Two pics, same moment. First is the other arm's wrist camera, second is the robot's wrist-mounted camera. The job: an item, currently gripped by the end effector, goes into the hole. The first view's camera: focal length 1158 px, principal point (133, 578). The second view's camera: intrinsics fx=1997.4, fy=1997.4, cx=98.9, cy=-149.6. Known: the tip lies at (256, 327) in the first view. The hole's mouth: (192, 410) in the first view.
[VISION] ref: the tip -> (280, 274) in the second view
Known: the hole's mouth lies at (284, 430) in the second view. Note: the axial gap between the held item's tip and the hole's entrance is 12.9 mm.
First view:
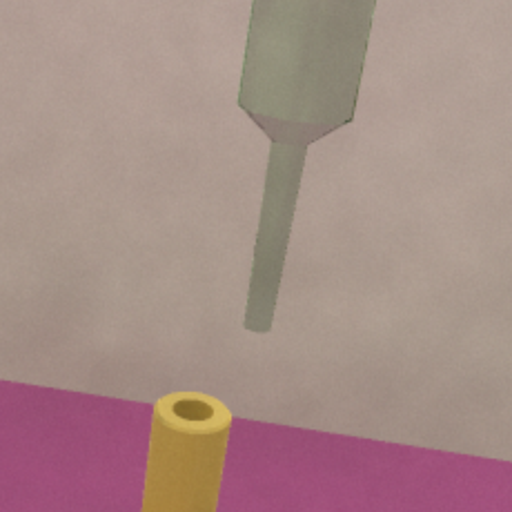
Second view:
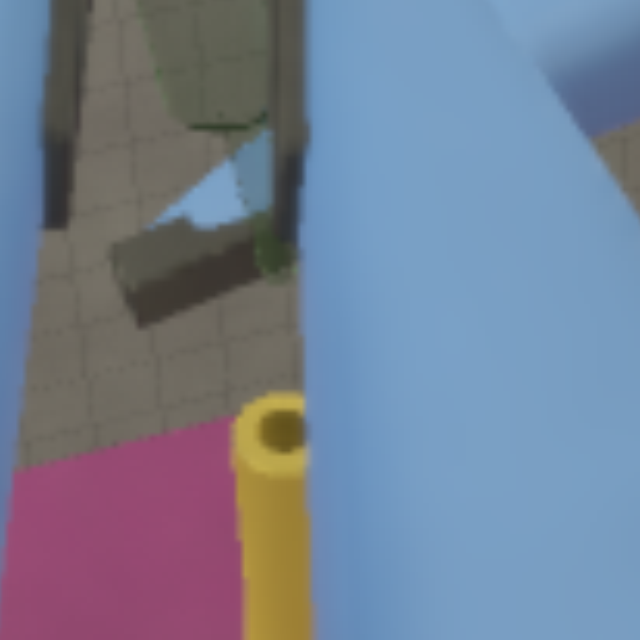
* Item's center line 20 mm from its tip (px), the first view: (289, 138)
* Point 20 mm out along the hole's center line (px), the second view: (274, 265)
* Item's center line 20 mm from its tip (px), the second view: (238, 106)
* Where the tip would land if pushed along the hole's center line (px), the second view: (287, 377)
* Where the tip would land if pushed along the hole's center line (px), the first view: (239, 427)
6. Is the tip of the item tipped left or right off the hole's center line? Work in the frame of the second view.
Right
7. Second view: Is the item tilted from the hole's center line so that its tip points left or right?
Right
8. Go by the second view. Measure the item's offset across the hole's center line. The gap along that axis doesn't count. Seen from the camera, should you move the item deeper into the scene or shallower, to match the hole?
Shallower
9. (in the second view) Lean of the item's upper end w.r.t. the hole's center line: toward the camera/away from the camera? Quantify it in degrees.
Toward, 2.0°
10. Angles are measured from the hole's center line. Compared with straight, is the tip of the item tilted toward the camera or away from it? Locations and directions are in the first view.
The tip is tilted 7.7° toward the camera.
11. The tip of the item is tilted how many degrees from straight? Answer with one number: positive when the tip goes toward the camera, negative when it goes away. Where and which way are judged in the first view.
+7.7°
